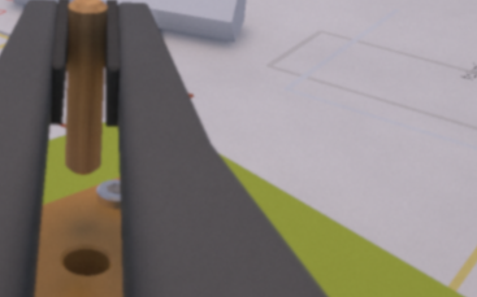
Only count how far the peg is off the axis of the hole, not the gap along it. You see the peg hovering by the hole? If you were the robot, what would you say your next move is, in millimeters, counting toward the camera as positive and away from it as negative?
+8.8 mm
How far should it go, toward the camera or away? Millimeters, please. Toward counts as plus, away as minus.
+8.8 mm
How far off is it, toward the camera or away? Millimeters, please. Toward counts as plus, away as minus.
-8.8 mm
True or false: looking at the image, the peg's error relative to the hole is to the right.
False
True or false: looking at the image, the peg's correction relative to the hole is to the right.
True
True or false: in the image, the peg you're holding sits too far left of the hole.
True
